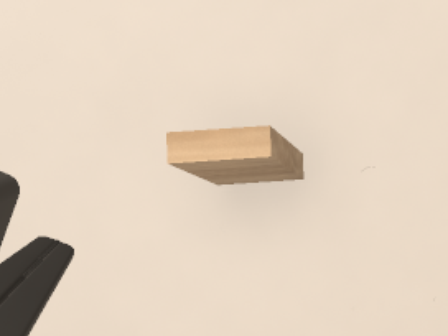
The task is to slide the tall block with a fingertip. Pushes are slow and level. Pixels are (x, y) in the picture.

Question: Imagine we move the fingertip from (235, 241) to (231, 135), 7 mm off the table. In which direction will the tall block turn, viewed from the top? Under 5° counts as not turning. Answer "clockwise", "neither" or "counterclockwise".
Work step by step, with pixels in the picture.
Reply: In the picture, it goes mostly up.
The center of mass is at (241, 158). Projected to the push's height, it's at (257, 167).
The push's line passes left of the center of mass.
Pushing up, left of the center of mass, turns it clockwise.
Answer: clockwise
